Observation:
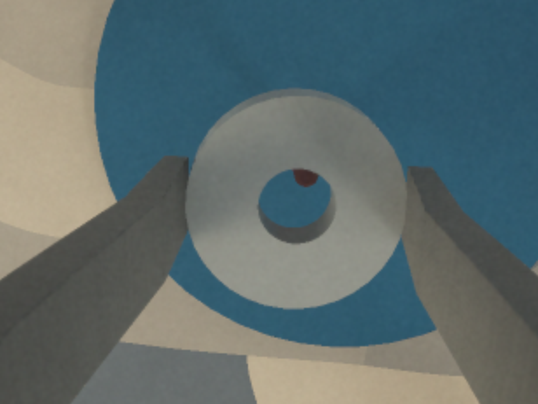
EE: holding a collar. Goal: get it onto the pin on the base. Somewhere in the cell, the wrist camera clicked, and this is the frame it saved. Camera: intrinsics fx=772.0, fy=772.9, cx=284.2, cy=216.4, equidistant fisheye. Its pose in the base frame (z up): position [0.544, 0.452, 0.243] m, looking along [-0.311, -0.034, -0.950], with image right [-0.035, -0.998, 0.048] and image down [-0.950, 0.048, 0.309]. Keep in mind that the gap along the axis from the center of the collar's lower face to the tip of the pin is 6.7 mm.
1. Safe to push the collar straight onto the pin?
Yes. It's lined up and straight, so guide it straight on.

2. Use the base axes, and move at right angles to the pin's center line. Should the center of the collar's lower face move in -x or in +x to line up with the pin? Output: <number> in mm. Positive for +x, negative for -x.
2.0

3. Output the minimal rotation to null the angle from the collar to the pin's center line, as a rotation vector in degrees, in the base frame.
[0, 0, 0]

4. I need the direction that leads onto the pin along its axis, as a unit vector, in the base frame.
[0.00, 0.00, -1.00]

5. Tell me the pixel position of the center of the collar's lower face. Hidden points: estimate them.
(294,192)

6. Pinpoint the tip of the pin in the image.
(306,176)

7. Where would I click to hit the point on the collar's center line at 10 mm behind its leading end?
(296,205)

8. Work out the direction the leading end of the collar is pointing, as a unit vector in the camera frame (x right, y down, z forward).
[-0.05, -0.31, 0.95]

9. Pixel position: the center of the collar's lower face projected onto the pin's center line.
(308,183)

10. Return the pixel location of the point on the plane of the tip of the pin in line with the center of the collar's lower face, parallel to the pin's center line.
(292,185)

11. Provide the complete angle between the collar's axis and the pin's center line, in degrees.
0.1°
